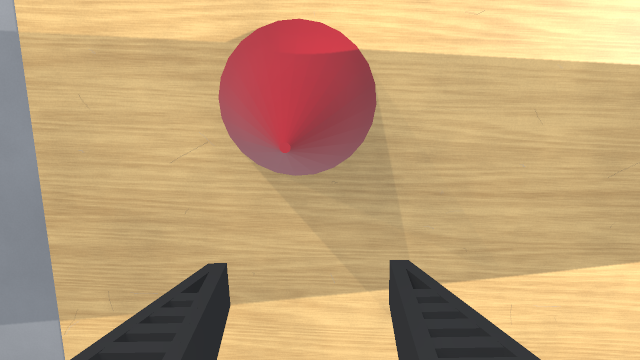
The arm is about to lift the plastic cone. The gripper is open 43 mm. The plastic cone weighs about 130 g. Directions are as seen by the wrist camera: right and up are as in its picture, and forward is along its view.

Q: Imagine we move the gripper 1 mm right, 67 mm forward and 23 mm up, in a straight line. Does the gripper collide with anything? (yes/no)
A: no
